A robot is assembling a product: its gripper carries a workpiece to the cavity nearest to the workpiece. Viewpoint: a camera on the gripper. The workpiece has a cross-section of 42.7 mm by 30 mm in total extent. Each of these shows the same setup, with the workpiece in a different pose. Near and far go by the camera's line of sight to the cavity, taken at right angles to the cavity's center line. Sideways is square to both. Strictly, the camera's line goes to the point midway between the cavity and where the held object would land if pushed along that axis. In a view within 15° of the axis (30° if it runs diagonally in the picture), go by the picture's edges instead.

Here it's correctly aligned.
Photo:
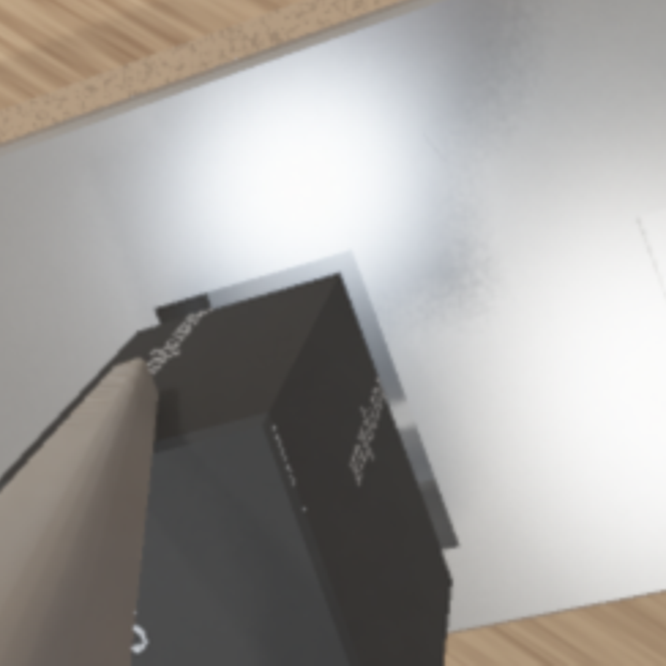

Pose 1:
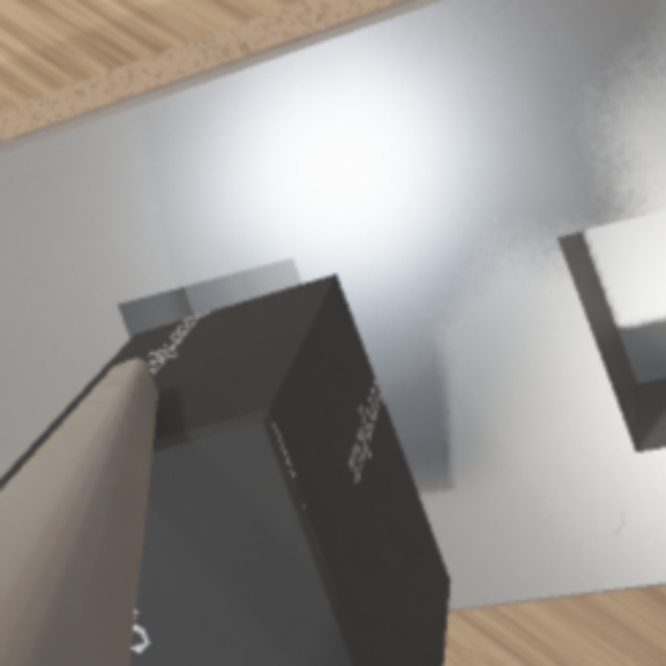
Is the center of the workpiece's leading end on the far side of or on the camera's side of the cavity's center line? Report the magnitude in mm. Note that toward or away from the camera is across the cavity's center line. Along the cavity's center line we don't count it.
8.9 mm to the camera's side
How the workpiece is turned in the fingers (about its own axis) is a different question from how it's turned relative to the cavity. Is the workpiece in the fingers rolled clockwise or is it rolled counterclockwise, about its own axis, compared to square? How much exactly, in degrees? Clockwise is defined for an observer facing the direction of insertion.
0°
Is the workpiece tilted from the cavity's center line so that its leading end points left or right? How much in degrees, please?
4° left
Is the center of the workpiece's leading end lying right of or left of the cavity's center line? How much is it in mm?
7.0 mm right
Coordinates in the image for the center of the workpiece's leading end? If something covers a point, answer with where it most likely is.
(289, 451)
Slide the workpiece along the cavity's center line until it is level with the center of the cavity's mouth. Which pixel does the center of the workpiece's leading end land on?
(319, 404)
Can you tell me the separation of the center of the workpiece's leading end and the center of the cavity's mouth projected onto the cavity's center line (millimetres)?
13.8

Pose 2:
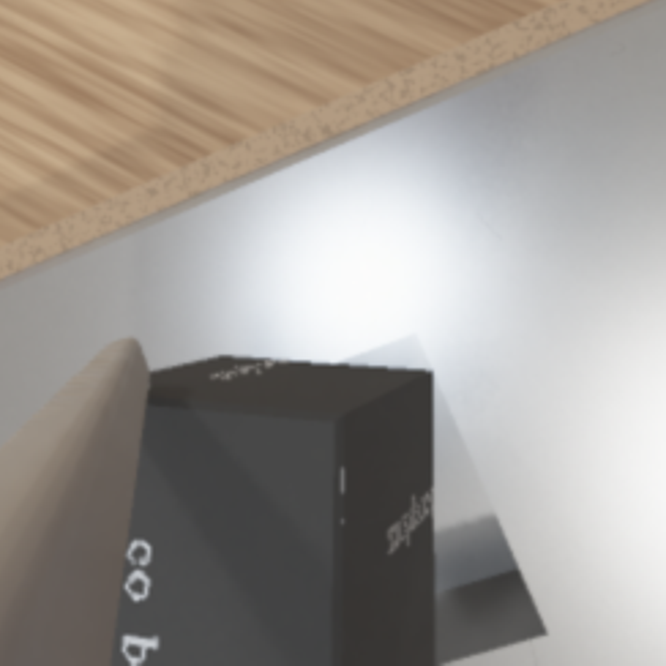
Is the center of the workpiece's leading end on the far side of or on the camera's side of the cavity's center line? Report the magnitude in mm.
0.2 mm to the camera's side
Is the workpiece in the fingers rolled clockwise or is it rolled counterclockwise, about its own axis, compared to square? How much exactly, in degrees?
17° clockwise
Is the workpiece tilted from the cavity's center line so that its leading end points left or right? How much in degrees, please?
9° right
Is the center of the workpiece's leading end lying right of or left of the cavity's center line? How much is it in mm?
6.2 mm left
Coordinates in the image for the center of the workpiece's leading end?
(323, 529)
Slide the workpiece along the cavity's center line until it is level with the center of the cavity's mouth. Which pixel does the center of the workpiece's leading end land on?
(340, 492)
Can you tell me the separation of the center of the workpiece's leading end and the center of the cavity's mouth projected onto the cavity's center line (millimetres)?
11.6

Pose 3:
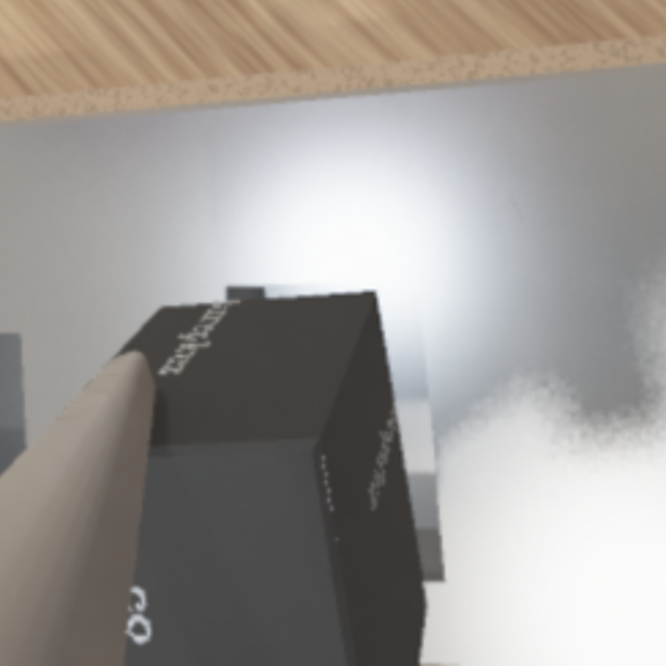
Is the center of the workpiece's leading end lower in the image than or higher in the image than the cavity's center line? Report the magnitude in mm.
2.6 mm higher
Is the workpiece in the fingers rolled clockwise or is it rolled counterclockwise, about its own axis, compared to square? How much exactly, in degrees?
11° clockwise
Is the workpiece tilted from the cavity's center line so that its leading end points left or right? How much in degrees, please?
3° left
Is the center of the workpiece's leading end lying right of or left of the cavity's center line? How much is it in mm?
0.3 mm left
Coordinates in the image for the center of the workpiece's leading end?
(292, 450)
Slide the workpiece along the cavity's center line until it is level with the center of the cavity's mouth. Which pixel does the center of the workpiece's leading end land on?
(328, 410)
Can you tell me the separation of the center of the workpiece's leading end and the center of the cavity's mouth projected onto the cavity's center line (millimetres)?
20.7

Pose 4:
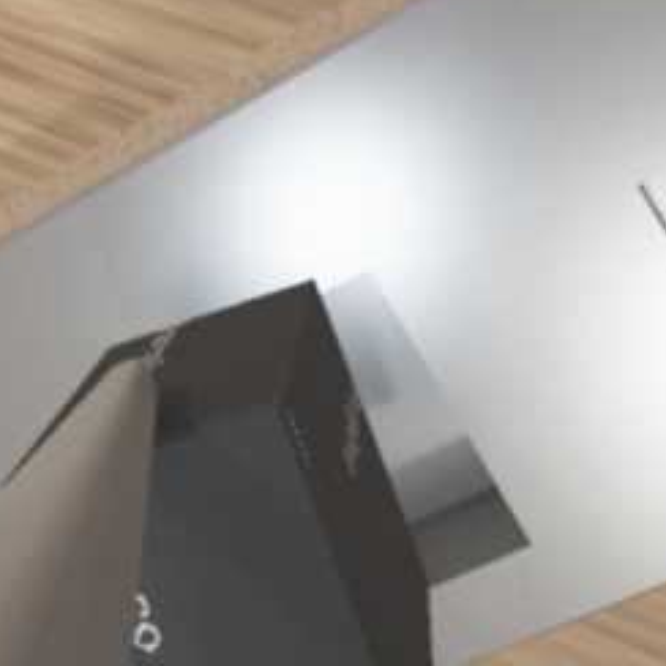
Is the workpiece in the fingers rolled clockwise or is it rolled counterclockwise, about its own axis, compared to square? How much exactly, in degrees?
1° counterclockwise
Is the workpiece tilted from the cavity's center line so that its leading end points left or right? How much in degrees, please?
5° left
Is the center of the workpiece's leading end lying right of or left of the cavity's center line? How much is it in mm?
10.7 mm left
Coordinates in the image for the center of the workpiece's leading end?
(267, 458)
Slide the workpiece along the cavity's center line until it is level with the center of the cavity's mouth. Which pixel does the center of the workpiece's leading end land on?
(281, 427)
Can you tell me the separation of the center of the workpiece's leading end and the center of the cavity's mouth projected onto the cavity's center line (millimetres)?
9.3
